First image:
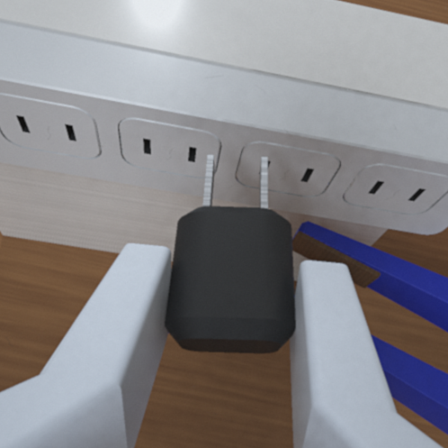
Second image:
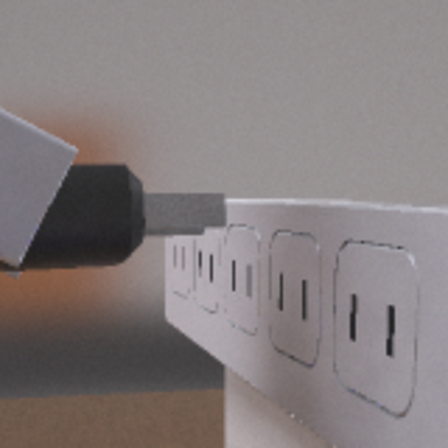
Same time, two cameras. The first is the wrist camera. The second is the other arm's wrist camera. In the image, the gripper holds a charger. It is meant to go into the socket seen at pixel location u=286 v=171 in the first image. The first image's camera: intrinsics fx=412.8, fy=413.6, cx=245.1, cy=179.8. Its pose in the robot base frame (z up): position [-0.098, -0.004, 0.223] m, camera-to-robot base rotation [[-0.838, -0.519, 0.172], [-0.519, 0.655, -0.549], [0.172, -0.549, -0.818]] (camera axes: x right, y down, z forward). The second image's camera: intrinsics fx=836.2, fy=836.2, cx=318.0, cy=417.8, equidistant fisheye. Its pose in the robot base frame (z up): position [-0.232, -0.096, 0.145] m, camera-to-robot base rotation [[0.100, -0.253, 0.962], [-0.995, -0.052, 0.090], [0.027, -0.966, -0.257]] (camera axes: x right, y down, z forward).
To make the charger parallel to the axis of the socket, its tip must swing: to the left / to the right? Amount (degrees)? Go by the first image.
4 degrees right

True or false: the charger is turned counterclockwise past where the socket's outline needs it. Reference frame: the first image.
True

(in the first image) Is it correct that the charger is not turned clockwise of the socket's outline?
Yes

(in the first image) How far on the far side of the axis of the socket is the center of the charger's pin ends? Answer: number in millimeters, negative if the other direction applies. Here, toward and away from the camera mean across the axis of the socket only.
-16.2

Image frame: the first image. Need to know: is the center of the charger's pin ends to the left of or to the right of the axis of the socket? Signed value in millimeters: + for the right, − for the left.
-13.0
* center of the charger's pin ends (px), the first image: [237, 162]
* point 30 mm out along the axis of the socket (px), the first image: [281, 269]
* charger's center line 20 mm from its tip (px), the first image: [234, 237]
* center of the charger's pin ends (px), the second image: [214, 214]
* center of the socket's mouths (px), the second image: [292, 296]
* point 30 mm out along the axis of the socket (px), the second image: [122, 300]
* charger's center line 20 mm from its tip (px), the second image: [110, 216]
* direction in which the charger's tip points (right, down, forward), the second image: [0.91, -0.09, 0.41]
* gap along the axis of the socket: 10.4 mm
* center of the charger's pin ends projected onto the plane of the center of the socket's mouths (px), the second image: [267, 215]
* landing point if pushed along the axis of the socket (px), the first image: [241, 130]
